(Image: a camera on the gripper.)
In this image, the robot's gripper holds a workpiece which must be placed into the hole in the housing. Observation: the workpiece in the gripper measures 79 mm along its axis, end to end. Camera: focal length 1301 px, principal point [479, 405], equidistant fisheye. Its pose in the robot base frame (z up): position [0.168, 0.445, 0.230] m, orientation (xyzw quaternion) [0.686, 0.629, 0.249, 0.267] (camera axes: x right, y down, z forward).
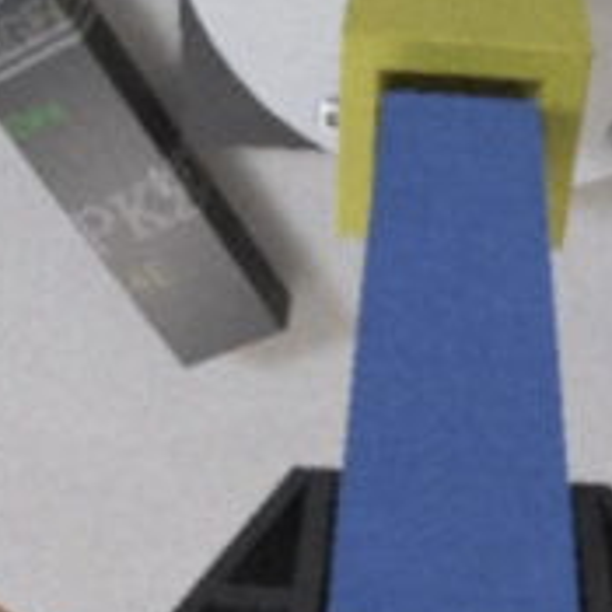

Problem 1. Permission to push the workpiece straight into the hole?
Yes. It's lined up and straight, so slide it straight in.

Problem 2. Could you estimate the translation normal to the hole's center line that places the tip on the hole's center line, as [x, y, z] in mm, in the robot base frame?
[0.0, 0.3, 0.0]

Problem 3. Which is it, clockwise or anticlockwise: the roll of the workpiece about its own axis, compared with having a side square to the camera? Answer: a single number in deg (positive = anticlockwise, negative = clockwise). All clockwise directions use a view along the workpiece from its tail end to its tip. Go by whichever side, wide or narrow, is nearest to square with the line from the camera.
-3

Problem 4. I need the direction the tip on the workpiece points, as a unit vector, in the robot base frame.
[0.00, 0.00, -1.00]

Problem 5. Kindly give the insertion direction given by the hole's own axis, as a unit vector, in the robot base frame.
[0.00, 0.00, -1.00]
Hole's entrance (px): [457, 147]
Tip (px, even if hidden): [454, 158]
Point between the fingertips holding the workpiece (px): [448, 524]
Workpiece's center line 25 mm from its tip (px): [452, 283]
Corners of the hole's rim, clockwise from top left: [382, 73], [545, 84], [527, 217], [375, 207]
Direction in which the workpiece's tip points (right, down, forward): [0.00, -0.68, 0.73]
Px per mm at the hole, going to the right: 8.2
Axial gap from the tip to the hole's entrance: 2.6 mm
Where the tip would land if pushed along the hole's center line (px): [454, 147]
